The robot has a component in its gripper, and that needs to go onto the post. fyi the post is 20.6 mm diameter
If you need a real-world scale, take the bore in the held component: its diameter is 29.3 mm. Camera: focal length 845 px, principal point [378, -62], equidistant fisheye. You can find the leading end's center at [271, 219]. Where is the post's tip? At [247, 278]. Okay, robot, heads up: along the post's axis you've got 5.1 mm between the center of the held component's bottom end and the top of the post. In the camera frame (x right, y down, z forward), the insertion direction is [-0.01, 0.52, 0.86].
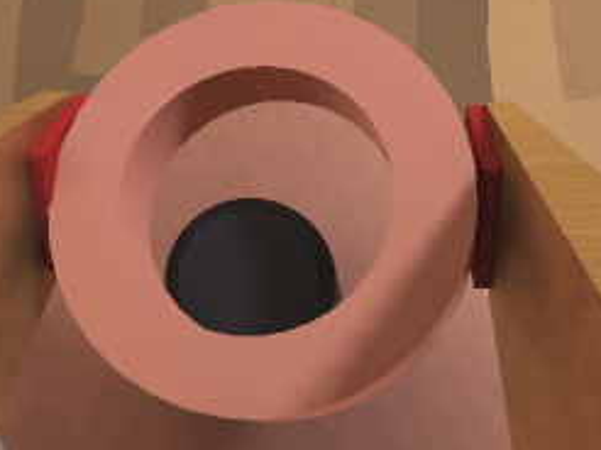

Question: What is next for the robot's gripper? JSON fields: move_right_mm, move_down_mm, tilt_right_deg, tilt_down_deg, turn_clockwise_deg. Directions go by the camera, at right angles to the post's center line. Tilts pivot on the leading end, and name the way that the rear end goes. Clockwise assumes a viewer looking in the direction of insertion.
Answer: {"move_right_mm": -3.2, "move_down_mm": 6.1, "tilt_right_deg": 7, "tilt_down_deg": 3, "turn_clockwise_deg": 0}
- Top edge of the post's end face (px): [250, 210]
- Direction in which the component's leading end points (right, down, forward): [0.11, 0.55, 0.83]
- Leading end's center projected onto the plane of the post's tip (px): [276, 228]
